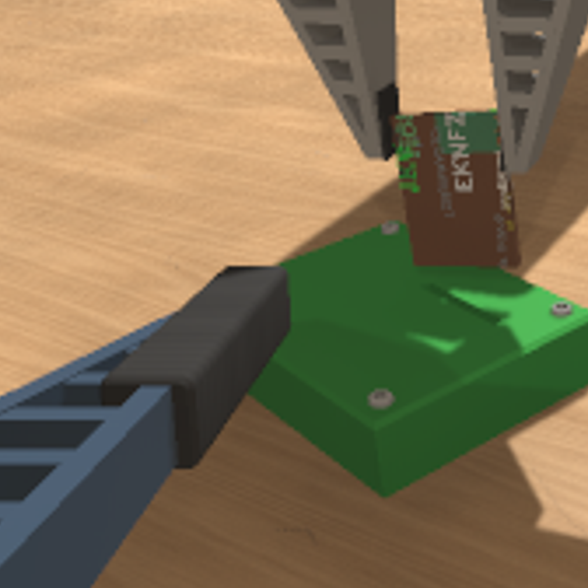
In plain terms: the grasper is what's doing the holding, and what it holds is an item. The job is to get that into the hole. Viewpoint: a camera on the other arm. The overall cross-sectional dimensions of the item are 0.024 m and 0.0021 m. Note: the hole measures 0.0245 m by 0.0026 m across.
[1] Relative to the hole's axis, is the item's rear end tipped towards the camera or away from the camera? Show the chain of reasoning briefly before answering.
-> If it were straight, the item would be seen about 64° from end-on
It's seen about 73° from end-on
Its rear end leans 73 - 64 = 9° away from the camera, so its bottom points towards the camera
Final answer: away
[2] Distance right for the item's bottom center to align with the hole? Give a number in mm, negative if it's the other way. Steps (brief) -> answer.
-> Bottom at (467, 265), hole at (459, 302)
Gap along the axis ≈ 7.7 mm
Pushed straight in, it lands at (469, 298)
Its miss has a component of 10.5 px right
Scale that way ≈ 4.75 px/mm
Offset = 10.5 / 4.75 = 2.2 mm
Final answer: -2.2
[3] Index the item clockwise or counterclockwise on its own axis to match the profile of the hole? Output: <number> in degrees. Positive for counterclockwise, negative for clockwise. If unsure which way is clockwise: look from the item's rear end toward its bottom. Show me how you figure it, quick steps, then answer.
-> Across its bottom, its midline runs from (416, 264) to (520, 266)
Matched to the hole, that would run from (432, 256) to (504, 274)
So it's rolled about 26° counterclockwise
Final answer: -26
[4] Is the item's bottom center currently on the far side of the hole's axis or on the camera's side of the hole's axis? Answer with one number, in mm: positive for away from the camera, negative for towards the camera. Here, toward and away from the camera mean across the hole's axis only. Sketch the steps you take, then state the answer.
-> Bottom at (467, 265), hole at (459, 302)
Gap along the axis ≈ 7.7 mm
Pushed straight in, it lands at (469, 298)
Its miss has a component of 3.5 px away from the camera
Scale that way ≈ 2.23 px/mm
Offset = 3.5 / 2.23 = 1.6 mm
Final answer: 1.6
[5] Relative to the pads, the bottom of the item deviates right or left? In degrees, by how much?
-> 7 degrees right
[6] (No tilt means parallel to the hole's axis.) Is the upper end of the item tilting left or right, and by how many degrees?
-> Left, 3 degrees
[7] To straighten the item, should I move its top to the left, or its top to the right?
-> Top to the right
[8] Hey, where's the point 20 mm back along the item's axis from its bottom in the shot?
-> (453, 171)
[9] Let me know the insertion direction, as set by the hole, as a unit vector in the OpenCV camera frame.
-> [0.06, 0.88, 0.48]
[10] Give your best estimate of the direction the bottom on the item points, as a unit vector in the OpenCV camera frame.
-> [0.12, 0.93, 0.34]
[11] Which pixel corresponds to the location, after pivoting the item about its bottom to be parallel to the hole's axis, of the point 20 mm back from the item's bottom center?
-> (459, 175)
